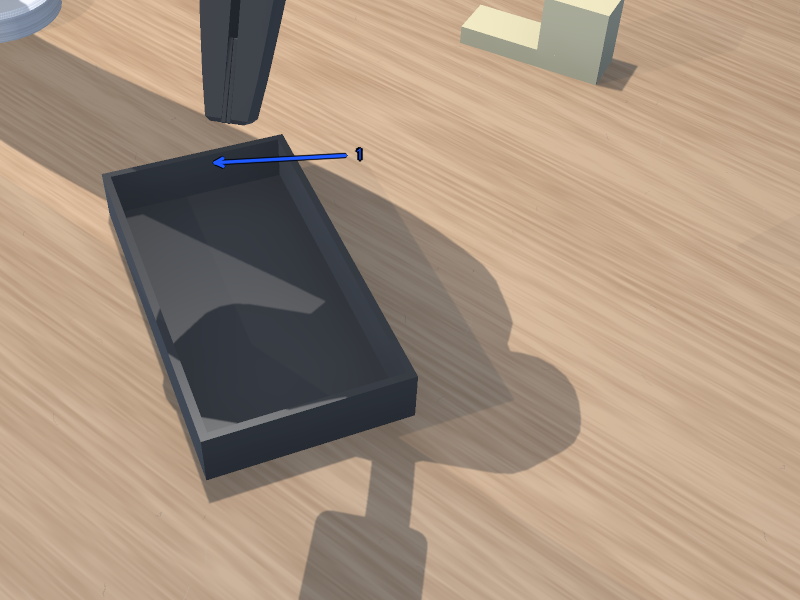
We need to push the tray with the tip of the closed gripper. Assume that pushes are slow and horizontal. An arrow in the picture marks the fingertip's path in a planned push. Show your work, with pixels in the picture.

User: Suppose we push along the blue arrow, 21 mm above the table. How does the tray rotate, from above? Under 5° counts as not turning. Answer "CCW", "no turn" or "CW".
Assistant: Center of mass: [249, 295]
Path: [345, 155] to [215, 162]
Looking along the push, its line passes 94 mm right of the center of mass.
Pushing on the right turns it counterclockwise.
Answer: CCW
